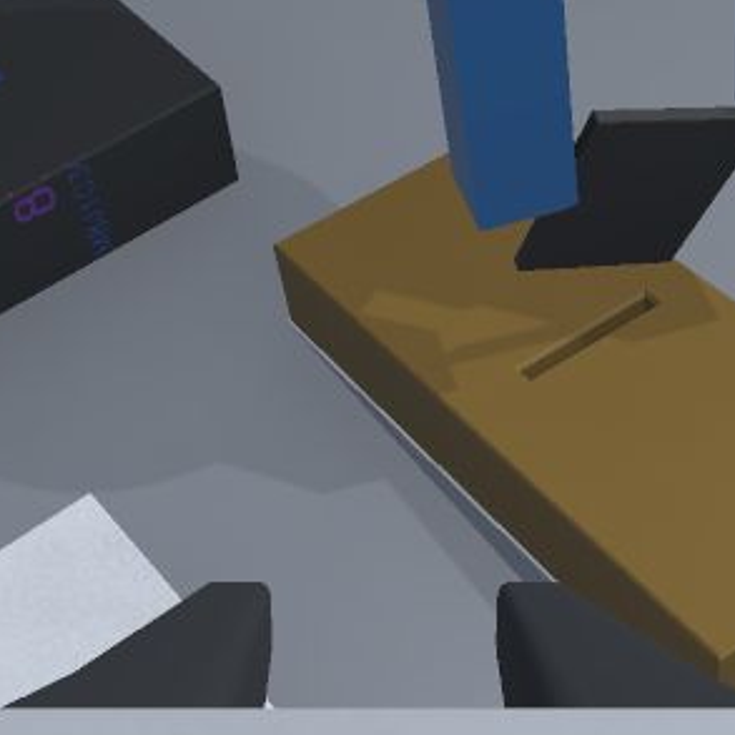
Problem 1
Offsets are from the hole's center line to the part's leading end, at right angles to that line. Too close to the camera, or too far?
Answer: Too close.
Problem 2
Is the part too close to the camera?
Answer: Yes.
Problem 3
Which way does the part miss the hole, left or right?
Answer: right
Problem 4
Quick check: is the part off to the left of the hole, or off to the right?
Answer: It's off to the right.
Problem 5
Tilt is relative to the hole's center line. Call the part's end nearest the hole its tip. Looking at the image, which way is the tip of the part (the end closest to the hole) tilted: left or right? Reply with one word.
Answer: left
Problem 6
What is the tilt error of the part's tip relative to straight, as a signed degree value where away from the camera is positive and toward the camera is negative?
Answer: +14°
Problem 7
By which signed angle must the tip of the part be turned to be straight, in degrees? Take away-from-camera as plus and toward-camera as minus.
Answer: -14°
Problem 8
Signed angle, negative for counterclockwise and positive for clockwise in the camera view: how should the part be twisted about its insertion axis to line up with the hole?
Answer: -21°
